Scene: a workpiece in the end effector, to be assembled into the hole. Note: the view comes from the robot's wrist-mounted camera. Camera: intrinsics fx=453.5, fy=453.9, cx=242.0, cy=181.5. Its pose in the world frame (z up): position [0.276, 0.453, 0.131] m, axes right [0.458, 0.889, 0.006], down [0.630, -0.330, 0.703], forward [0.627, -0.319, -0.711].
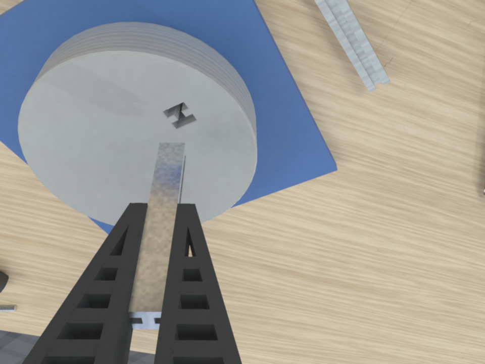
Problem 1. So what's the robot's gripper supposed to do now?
Roll the workpiece 28.9° anticlockwise, as seen from its back end. Move the workpiece 4.8 mm nearer to the camera. Then slide it straight in.

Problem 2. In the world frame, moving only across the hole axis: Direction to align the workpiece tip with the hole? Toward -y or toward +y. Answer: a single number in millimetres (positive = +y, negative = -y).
3.3

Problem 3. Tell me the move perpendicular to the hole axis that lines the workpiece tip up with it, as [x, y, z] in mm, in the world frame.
[-3.5, 3.3, 0.0]

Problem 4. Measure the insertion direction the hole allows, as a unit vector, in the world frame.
[0.00, 0.00, -1.00]

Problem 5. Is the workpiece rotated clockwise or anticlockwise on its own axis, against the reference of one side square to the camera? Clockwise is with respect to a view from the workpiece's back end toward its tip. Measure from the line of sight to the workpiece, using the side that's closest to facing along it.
anticlockwise

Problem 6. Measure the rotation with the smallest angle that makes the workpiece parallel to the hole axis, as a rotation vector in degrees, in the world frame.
[1, 0, 0]

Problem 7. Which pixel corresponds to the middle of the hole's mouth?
(179, 116)

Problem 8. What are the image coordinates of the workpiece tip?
(173, 152)

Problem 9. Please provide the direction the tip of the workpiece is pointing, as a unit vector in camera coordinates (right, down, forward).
[-0.01, -0.70, 0.72]

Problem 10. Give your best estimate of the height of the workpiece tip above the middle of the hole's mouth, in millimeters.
10.9 mm

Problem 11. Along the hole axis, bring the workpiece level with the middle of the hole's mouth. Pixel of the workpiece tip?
(177, 128)
